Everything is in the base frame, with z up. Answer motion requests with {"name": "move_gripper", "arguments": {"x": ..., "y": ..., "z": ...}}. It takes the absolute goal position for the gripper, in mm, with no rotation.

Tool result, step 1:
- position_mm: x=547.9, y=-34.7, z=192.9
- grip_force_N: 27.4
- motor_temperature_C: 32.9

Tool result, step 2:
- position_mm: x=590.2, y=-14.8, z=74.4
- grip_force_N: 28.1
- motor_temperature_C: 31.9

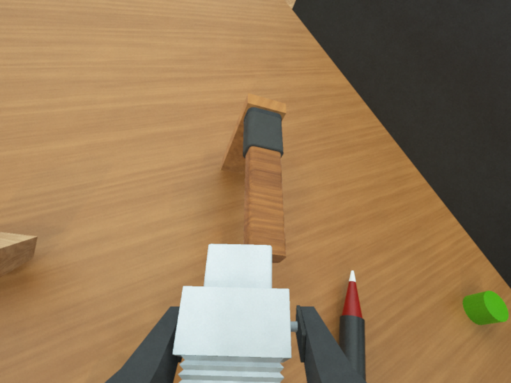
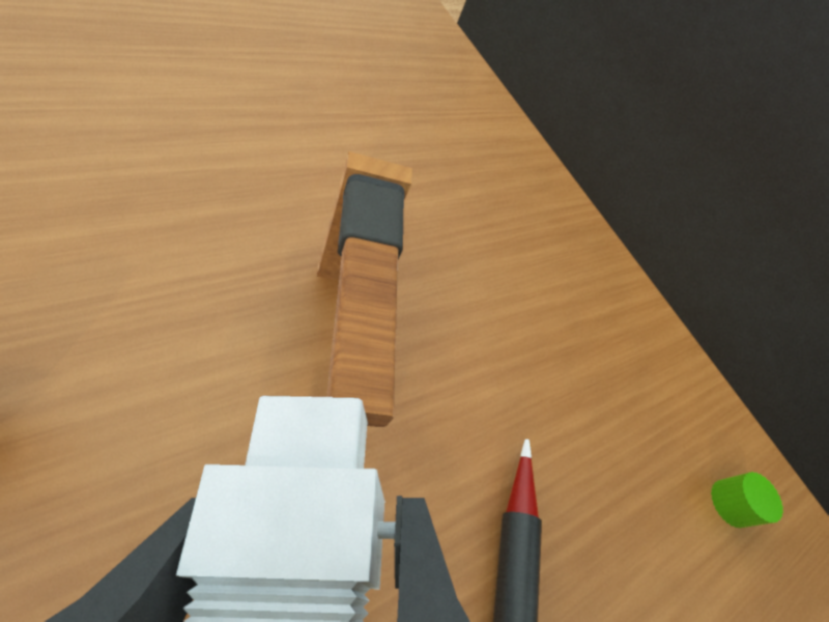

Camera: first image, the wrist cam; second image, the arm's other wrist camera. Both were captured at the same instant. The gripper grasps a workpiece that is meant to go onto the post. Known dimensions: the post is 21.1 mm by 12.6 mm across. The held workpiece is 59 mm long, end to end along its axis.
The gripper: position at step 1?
x=547.9, y=-34.7, z=192.9
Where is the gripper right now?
x=590.2, y=-14.8, z=74.4
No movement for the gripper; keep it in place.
{"name": "move_gripper", "arguments": {"x": 590.2, "y": -14.8, "z": 74.4}}
